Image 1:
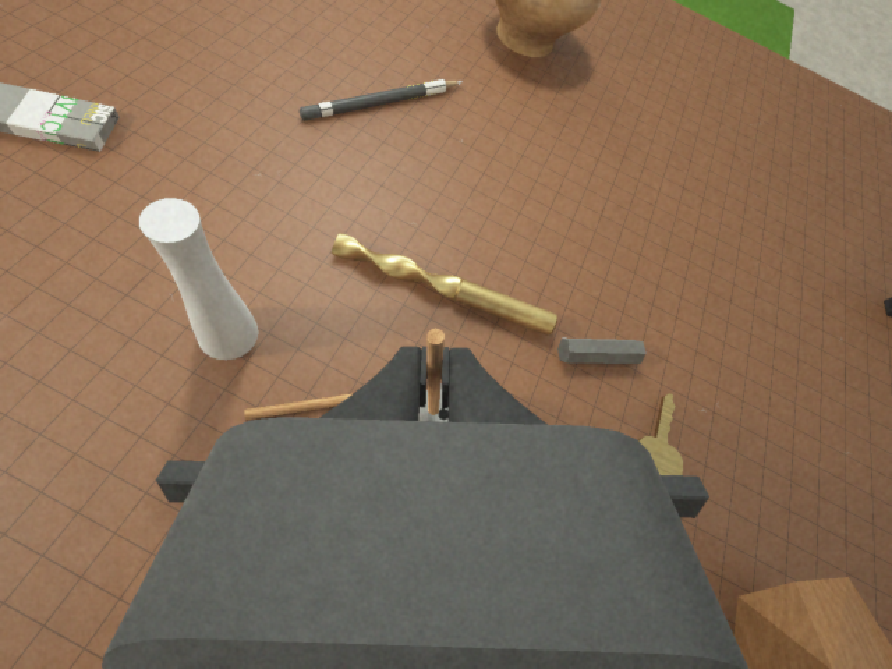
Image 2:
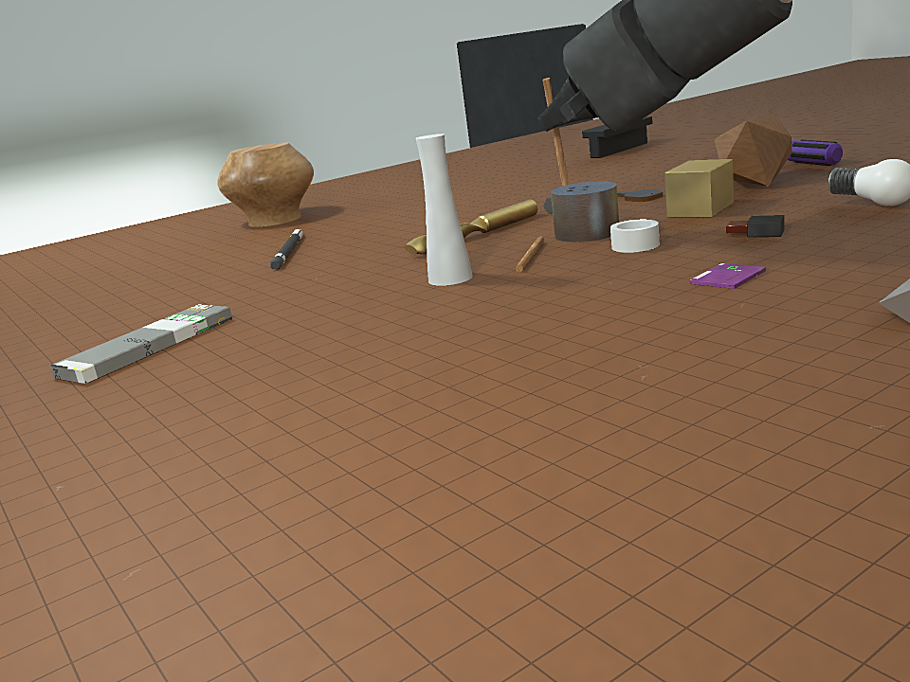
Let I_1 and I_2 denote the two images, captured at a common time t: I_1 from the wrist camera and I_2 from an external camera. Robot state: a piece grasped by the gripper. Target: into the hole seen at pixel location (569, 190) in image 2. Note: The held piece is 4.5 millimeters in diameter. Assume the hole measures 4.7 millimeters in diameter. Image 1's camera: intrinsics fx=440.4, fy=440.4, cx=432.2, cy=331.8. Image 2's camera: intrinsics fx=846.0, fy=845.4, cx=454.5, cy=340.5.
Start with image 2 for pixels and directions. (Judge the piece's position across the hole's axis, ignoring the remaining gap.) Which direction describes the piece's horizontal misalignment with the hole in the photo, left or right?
Left
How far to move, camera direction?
4.7 mm away from the camera.
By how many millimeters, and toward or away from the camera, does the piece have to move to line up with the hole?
4.7 mm away from the camera.
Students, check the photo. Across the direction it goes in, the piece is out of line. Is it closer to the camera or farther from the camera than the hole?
Closer
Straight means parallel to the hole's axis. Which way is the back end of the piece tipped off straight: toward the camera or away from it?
The back end is tipped toward the camera.
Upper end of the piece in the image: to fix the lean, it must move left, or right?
right
